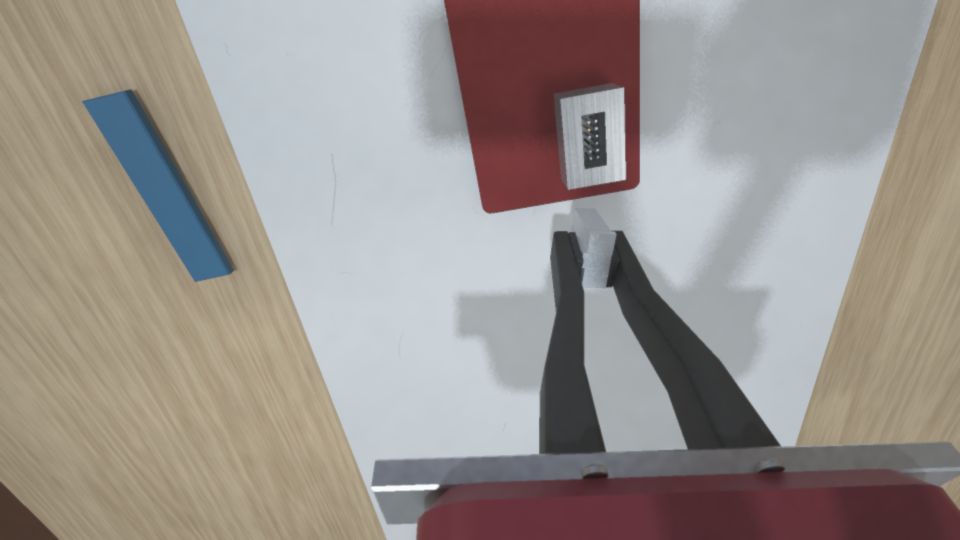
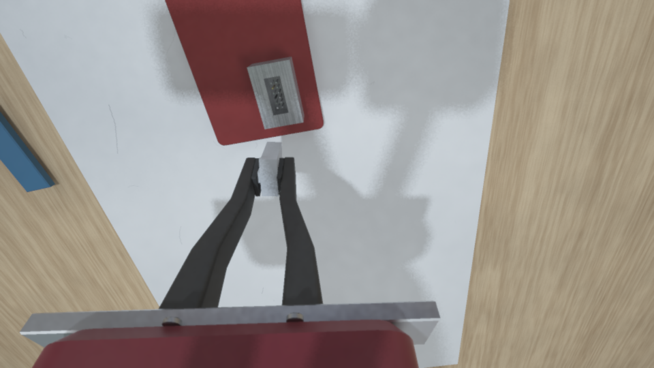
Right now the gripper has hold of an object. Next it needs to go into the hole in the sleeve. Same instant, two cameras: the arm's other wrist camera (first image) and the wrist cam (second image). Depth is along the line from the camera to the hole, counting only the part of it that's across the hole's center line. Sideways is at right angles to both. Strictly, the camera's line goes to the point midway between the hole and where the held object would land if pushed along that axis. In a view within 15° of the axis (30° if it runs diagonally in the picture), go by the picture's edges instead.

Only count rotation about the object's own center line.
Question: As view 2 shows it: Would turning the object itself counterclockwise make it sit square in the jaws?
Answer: yes
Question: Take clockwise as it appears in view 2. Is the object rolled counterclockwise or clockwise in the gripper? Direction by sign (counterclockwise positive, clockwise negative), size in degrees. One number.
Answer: -2.3
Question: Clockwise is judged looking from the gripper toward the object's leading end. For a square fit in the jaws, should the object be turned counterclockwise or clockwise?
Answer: counterclockwise
